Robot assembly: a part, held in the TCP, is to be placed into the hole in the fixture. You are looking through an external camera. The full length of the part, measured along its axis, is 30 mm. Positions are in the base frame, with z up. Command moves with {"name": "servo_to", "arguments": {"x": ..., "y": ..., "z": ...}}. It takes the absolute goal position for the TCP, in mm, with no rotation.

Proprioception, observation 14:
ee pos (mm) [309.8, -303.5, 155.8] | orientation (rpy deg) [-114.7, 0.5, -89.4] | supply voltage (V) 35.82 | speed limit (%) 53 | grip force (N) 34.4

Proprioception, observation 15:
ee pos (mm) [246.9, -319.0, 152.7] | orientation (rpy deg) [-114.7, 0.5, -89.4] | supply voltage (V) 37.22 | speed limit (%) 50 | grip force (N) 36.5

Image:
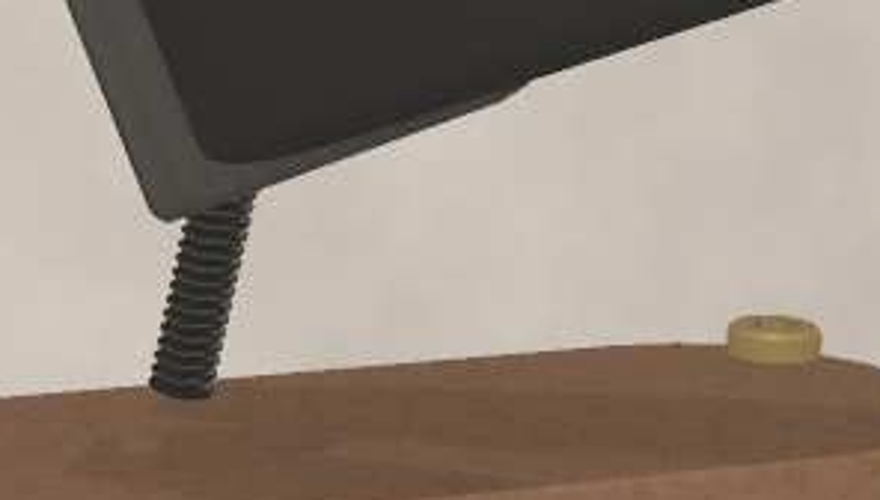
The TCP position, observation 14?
[309.8, -303.5, 155.8]

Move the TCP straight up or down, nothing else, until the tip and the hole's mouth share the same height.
{"name": "servo_to", "arguments": {"x": 246.9, "y": -319.0, "z": 149.9}}

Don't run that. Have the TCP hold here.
{"name": "servo_to", "arguments": {"x": 246.9, "y": -319.0, "z": 152.7}}

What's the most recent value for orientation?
[-114.7, 0.5, -89.4]
